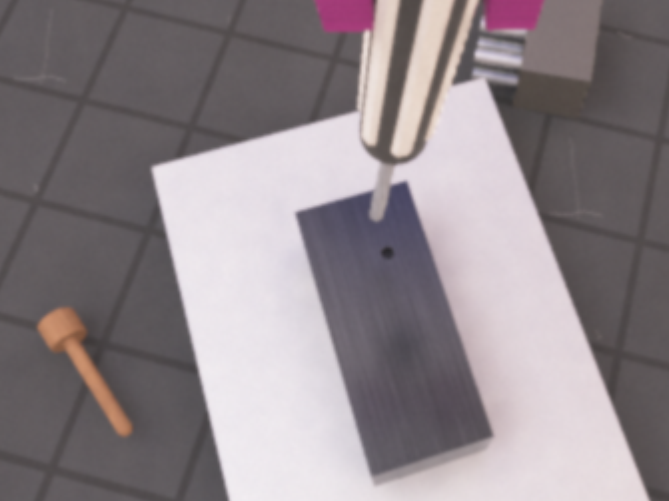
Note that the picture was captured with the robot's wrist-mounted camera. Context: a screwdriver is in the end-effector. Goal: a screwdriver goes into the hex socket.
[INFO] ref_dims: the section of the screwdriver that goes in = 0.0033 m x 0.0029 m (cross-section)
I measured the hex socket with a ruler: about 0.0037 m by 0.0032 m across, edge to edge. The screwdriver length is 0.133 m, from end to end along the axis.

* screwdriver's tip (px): [376, 215]
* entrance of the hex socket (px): [387, 252]
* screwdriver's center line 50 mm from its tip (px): [390, 147]
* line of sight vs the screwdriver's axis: 16°
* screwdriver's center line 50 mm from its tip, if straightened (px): [368, 121]
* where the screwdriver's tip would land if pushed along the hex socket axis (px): [379, 246]

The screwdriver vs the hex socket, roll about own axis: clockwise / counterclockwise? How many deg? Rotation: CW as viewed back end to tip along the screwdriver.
Unclear from this view: somewhere between 50° clockwise and 10° clockwise. A closer look or another angle would help.

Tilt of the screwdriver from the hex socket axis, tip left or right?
left

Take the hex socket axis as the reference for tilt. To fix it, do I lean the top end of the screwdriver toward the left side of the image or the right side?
Left side

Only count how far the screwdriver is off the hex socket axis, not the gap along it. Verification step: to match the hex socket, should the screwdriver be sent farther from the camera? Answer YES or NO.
NO

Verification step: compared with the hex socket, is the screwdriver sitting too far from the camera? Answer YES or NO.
YES

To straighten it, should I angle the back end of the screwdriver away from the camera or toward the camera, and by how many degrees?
Away from the camera, 7 degrees

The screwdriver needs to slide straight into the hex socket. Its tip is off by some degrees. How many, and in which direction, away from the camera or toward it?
7 degrees, away from the camera.
